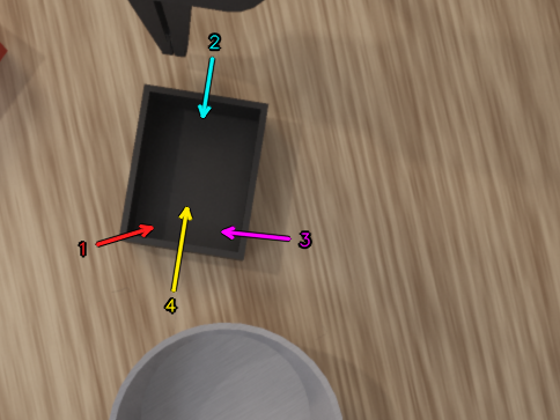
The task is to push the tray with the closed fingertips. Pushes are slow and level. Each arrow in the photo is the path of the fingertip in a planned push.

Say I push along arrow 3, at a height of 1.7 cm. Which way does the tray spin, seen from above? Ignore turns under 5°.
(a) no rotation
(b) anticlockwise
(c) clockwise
c
